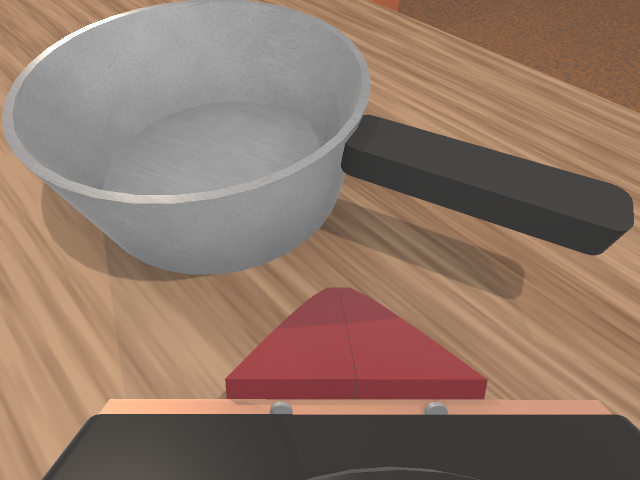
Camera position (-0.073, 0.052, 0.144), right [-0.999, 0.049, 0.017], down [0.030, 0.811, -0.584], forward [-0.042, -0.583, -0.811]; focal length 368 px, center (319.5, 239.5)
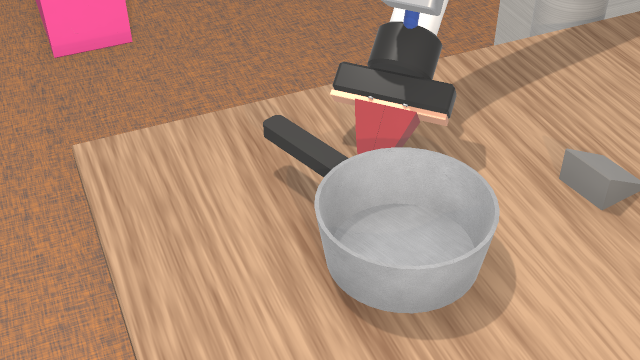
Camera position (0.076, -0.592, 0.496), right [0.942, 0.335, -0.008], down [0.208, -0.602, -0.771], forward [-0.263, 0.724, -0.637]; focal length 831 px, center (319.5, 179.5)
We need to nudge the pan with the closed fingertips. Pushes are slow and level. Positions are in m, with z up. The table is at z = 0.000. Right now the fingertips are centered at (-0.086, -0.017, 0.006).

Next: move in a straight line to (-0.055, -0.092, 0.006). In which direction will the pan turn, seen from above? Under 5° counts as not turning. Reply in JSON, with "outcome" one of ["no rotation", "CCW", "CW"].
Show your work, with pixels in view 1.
The push goes from (338, 299) to (268, 173).
In view 1, it goes mostly up.
The center of mass is at (225, 146). Projected to the push's height, it's at (231, 169).
The push's line passes right of the center of mass.
Pushing up, right of the center of mass, turns it counterclockwise.
Answer: {"outcome": "CCW"}

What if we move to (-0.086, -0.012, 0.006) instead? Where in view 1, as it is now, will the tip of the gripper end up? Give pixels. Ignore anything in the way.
(339, 310)
